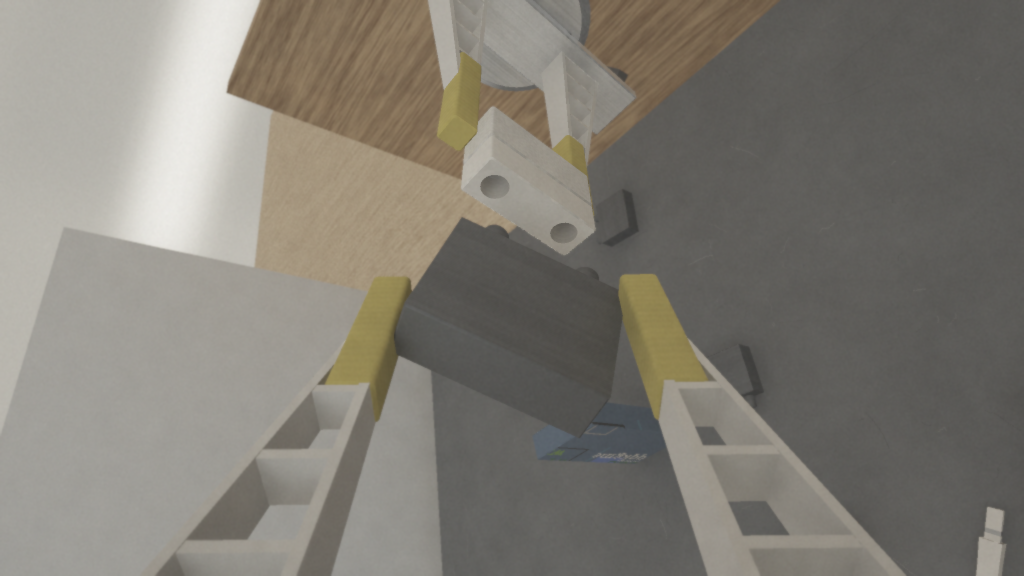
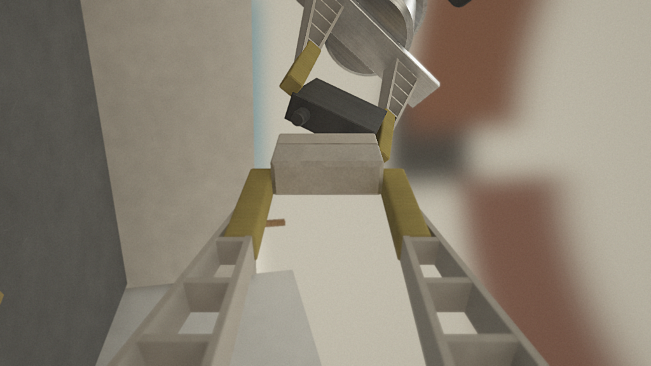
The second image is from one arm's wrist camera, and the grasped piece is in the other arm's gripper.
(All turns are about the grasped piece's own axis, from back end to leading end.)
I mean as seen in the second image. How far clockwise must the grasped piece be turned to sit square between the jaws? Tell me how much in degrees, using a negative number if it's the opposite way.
21

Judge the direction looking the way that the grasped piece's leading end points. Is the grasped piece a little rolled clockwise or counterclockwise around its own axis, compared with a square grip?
clockwise

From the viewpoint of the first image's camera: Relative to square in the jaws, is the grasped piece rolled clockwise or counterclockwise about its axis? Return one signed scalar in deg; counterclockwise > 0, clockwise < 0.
-21

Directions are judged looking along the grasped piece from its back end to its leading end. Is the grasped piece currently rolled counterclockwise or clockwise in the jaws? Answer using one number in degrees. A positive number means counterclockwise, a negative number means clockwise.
-21
